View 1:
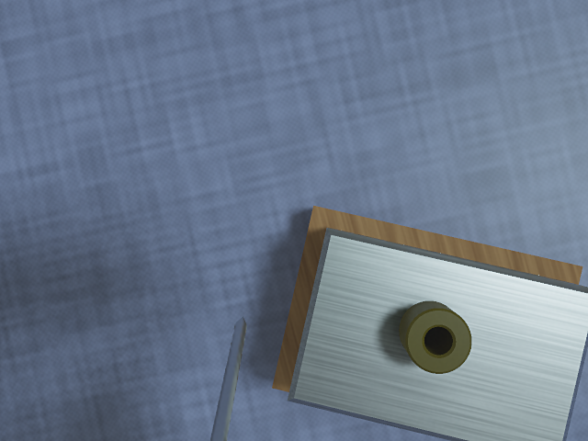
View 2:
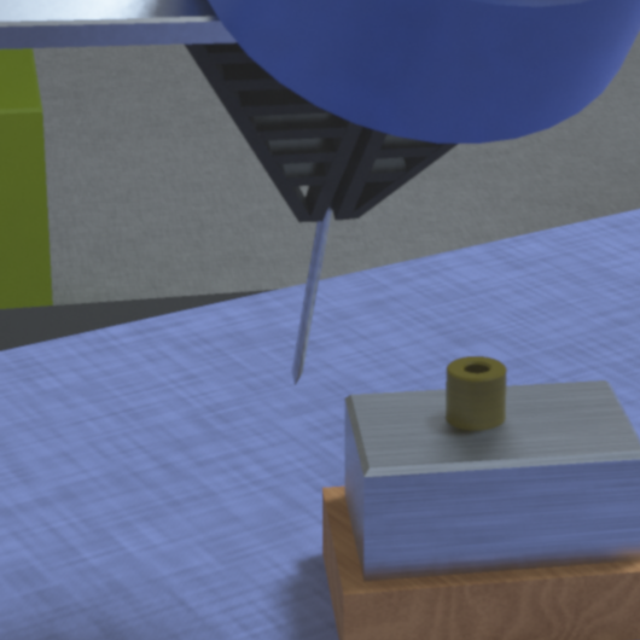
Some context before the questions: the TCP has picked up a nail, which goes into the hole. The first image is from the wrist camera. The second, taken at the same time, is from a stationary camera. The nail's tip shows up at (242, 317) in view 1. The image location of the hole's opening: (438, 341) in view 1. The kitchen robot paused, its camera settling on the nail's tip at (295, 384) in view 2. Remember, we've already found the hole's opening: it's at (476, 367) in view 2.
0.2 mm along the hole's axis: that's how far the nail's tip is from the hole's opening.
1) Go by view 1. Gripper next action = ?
Swing the nail's rear end 2 deg to the left and 20 deg toward the top of the picture, pivoting on its tip. Shift the nail 35.1 mm to the right and 4.0 mm toward the bottom of the picture. Then push it straight in.
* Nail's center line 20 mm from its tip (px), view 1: (230, 380)
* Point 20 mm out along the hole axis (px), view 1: (462, 366)
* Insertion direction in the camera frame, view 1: [0.06, 0.00, 1.00]
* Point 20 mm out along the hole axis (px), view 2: (478, 270)
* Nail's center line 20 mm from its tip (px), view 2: (309, 303)
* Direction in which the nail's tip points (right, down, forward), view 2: [-0.22, 0.79, 0.57]
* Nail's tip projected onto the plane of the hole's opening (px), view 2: (295, 385)
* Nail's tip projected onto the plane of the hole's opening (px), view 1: (242, 317)
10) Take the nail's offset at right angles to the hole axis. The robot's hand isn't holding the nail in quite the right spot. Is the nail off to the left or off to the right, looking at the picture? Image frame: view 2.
It's off to the left.
